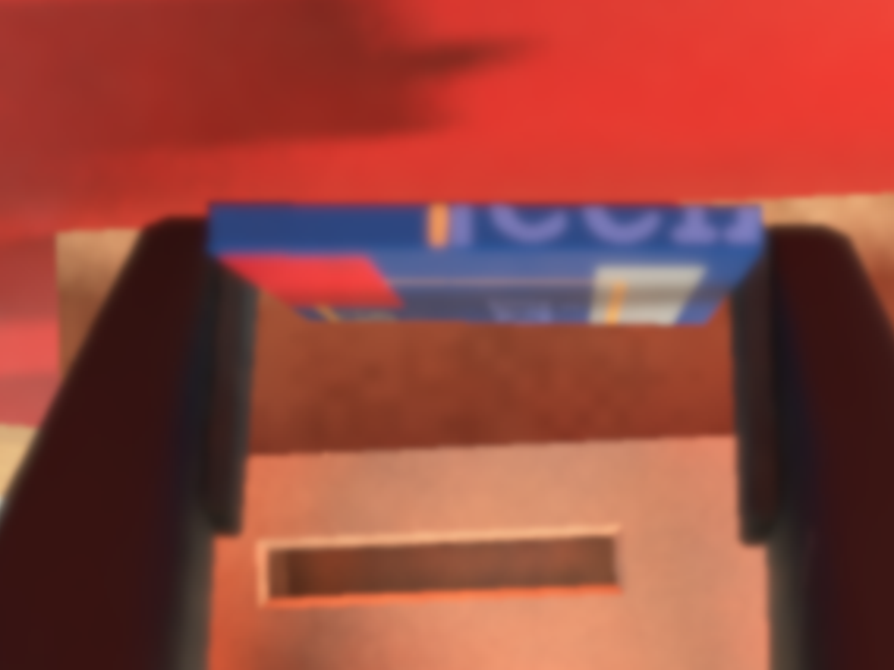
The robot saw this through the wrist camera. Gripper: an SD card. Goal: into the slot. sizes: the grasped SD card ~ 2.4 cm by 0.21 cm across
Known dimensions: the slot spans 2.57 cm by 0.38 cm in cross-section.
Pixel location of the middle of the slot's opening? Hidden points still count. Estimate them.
(440, 566)
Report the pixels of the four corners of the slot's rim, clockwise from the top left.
(264, 547), (614, 533), (617, 586), (266, 600)
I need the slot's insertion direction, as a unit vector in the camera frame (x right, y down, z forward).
[0.04, 0.10, 0.99]
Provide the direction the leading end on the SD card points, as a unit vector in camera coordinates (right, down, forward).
[0.06, 0.06, 1.00]
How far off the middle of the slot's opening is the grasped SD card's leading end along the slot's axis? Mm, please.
Unclear when looking along the axis: roughly 17 to 31 mm. A side view would help.
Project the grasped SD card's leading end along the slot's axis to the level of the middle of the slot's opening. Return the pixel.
(507, 353)
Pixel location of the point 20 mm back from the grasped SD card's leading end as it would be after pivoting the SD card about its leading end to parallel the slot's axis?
(502, 246)
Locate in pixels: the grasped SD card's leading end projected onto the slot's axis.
(422, 565)
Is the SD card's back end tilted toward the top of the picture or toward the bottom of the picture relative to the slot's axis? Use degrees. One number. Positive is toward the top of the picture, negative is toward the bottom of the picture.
-2
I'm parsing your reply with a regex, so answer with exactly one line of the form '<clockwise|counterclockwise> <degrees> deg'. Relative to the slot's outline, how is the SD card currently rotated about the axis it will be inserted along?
clockwise 3 deg
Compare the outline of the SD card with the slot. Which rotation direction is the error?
Clockwise
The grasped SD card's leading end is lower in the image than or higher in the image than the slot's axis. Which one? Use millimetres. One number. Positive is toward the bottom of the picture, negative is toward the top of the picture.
-15.8
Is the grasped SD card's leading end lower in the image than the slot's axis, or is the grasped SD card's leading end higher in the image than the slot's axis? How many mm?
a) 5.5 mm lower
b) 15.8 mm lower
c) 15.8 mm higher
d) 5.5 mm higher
c
